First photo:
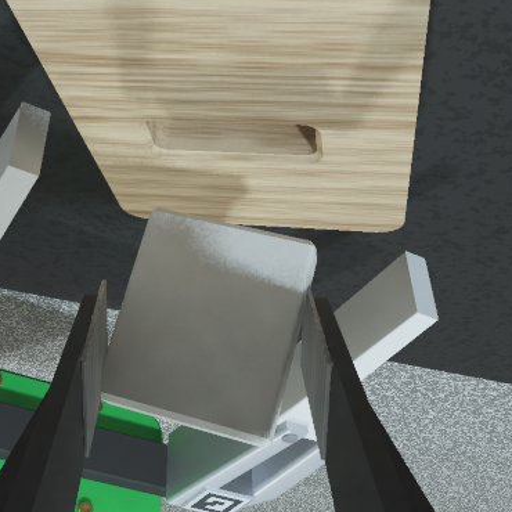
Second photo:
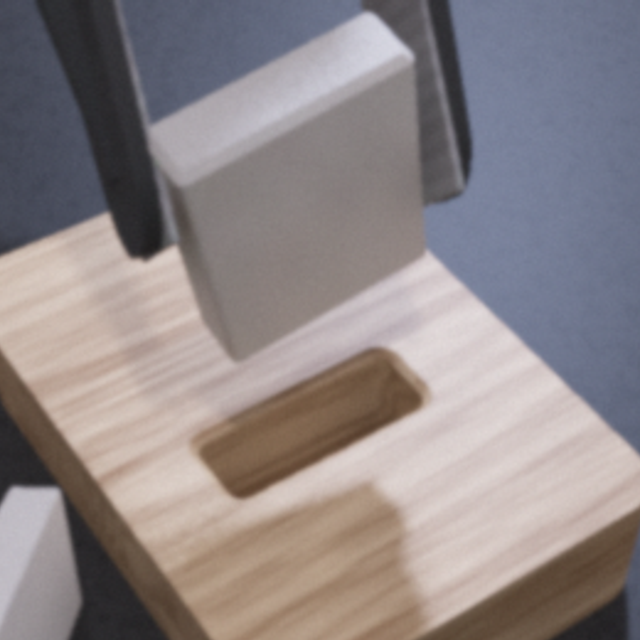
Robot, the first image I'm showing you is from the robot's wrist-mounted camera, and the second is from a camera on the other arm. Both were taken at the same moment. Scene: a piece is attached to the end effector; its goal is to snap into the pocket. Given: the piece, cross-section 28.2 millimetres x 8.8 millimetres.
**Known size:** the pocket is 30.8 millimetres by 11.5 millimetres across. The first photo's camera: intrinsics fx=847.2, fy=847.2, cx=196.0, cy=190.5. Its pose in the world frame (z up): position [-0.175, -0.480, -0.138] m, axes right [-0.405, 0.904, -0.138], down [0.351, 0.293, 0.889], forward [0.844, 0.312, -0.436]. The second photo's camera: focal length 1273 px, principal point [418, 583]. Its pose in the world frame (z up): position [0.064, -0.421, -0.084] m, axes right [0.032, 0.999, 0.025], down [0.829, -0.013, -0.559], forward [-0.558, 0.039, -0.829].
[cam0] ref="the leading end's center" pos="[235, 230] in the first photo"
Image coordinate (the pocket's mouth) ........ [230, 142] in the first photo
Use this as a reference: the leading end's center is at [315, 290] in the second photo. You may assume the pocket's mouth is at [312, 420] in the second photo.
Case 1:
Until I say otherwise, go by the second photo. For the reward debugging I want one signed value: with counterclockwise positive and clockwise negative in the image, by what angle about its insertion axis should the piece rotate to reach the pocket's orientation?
2°
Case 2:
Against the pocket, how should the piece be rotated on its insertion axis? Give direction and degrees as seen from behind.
Anticlockwise 2°
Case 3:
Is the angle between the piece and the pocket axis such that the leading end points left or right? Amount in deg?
5 degrees right
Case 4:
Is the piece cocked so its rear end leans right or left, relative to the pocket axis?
Left
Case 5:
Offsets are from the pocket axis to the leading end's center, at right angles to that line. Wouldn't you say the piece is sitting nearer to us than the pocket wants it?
No
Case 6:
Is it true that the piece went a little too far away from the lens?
Yes
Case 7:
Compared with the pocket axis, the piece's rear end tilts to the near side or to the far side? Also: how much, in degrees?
9 degrees to the near side
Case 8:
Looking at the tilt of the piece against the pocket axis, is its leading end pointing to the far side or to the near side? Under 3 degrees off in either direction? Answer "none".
Far side
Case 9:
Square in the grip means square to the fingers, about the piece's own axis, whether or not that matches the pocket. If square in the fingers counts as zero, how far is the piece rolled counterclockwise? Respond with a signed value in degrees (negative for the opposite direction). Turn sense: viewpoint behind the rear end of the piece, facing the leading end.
10
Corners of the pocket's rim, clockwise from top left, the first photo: [142, 123], [314, 128], [317, 161], [155, 154]
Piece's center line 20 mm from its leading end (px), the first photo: [203, 345]
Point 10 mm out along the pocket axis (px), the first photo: [223, 191]
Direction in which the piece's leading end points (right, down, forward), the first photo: [0.27, -0.91, 0.31]
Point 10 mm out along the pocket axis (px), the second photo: [309, 368]
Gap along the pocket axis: 18.9 mm
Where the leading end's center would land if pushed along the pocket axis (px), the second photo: [321, 394]
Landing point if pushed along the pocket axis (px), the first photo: [248, 133]
